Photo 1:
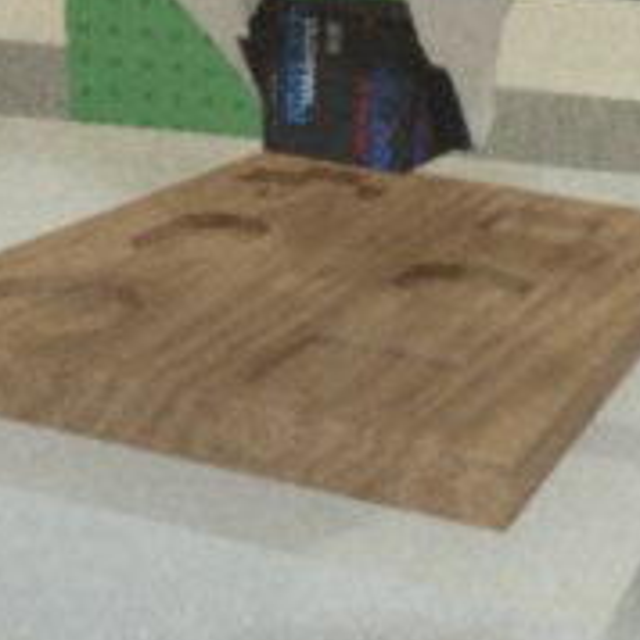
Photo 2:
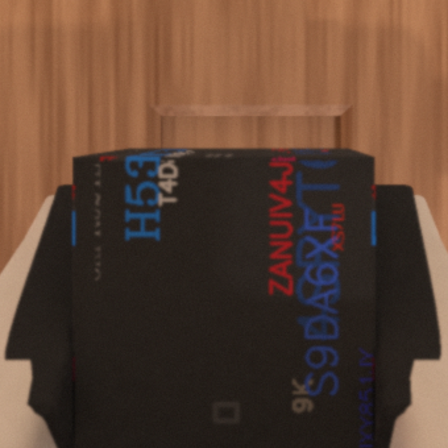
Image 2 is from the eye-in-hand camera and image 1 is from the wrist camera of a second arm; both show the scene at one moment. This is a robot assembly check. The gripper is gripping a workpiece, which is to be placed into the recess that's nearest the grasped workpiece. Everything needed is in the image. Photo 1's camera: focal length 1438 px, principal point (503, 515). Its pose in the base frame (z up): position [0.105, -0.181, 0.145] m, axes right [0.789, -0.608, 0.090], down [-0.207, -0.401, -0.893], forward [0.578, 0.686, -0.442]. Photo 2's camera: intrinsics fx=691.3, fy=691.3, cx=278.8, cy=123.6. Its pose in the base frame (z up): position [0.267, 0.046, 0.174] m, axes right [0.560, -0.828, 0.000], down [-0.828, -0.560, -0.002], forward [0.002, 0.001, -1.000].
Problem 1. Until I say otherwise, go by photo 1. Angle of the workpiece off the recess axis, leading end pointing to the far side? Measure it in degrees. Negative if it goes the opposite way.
0.0

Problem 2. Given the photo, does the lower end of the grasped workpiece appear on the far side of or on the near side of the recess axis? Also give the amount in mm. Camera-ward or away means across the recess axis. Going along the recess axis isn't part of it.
1.4 mm to the near side

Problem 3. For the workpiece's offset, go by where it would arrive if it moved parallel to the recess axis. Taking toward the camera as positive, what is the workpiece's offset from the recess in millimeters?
1.4 mm

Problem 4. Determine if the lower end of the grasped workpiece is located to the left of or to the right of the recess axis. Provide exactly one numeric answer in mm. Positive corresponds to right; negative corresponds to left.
-0.1

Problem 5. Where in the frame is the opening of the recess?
(354, 365)

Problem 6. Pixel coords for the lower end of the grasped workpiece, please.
(364, 149)

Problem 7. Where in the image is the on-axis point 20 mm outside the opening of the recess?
(359, 267)

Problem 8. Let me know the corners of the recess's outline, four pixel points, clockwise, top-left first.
(234, 375), (312, 324), (466, 355), (403, 411)

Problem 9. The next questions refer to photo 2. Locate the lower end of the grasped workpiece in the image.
(239, 256)

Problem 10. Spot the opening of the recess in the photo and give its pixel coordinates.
(250, 206)

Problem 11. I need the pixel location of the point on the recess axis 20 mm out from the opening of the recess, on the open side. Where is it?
(245, 221)

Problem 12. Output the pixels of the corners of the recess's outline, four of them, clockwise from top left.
(159, 115), (341, 115), (341, 297), (159, 297)

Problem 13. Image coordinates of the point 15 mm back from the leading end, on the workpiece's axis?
(231, 283)

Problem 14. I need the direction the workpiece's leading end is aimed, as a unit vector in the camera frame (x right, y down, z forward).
[0.00, 0.00, 1.00]

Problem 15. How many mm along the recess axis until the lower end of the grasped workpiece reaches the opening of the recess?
42.6 mm

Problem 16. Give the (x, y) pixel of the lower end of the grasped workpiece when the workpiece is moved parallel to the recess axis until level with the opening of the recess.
(252, 213)

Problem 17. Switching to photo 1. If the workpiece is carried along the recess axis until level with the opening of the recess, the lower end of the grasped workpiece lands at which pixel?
(354, 367)
